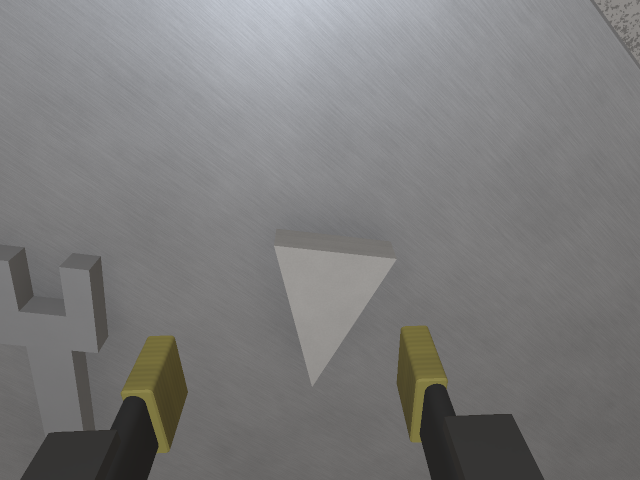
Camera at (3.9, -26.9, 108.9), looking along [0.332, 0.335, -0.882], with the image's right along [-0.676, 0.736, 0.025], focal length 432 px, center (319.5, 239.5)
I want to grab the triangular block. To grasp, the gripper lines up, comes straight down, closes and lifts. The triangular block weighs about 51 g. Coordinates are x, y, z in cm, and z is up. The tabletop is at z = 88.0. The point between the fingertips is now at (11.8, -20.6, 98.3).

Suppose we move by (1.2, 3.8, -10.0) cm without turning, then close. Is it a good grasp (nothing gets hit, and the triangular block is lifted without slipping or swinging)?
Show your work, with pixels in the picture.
Open fingertips: (272, 281) and (396, 276)
Their height above the table: 0.4 cm
Way in: clear.
The fingers overlap it by 1.5 cm from their tips.
Width at the pads: 5.3 cm
Once gripped, the pads press on it about 20° from head-on.
Weight: about 51 g
Center of mass: (326, 292), 0.6 cm horizontally from the middle of where it's gripped
The pads can hold that.
Answer: Yes.

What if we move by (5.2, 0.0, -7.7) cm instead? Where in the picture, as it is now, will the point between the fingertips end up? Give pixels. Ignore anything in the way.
(230, 311)

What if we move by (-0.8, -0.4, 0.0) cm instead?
(298, 339)

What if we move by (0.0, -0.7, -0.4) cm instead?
(273, 340)

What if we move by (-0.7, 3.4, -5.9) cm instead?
(360, 296)
